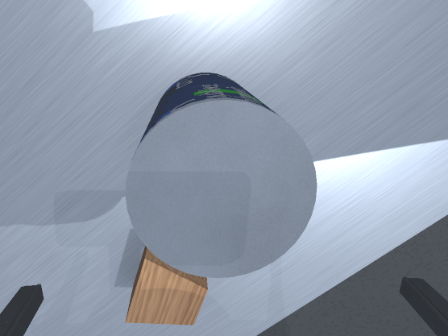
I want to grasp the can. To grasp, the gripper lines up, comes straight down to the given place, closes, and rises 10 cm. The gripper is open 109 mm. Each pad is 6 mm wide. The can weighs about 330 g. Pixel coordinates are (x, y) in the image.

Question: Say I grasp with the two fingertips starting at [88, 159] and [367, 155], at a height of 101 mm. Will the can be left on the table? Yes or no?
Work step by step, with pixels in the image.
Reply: Way in: clear.
The fingers overlap it by 21 mm from their tips.
Width at the pads: 65 mm
Once gripped, the pads press on it about 10° from head-on.
Weight: about 330 g
Center of mass: [210, 150], 8 mm horizontally from the middle of where it's gripped
The pads can hold that.
Answer: No
